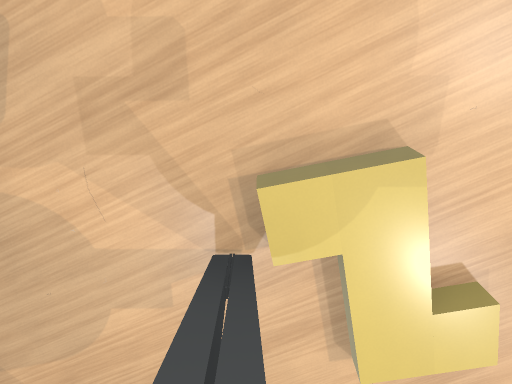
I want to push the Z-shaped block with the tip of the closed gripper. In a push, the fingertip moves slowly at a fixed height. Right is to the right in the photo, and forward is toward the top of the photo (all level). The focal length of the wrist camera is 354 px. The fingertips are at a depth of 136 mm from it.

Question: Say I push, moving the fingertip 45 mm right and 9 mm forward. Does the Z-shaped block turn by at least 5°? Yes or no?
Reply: Yes

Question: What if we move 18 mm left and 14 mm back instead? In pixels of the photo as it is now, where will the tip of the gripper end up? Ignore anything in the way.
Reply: (188, 288)

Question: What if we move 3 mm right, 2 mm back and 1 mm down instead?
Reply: (239, 261)
